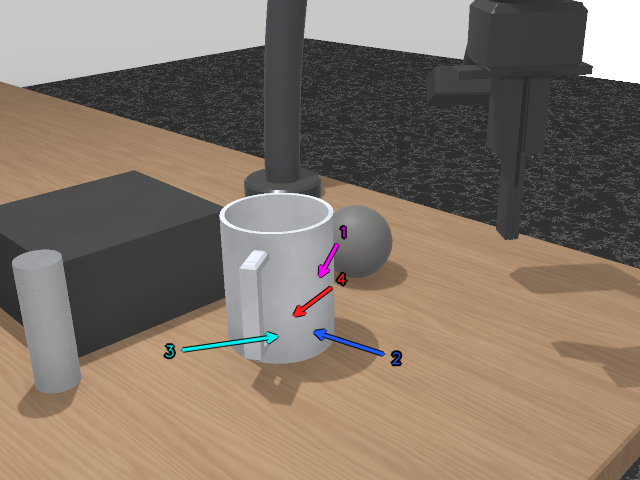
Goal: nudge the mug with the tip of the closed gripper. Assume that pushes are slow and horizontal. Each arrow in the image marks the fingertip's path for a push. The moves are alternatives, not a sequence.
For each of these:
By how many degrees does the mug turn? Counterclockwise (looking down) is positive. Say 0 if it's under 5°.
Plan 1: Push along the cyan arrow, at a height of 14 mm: 24
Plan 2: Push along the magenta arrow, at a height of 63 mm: -39
